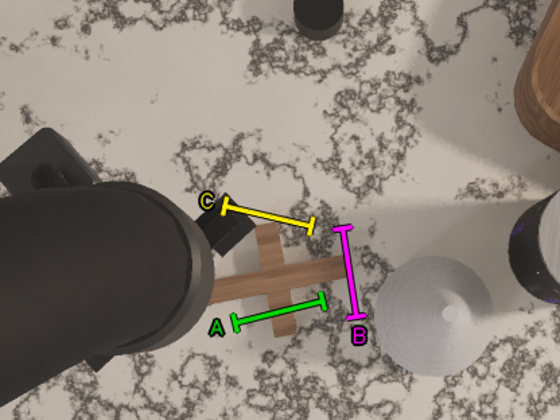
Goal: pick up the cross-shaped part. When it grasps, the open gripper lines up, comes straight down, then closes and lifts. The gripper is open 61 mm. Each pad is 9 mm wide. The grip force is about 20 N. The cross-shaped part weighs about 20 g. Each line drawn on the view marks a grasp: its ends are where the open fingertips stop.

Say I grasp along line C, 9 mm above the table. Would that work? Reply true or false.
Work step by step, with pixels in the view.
Open fingertips: (224, 206) and (311, 226)
Way in: clear.
The fingers overlap it by 4 mm from their tips.
They meet a corner or a slope.
That's too steep for friction to hold.
Answer: false
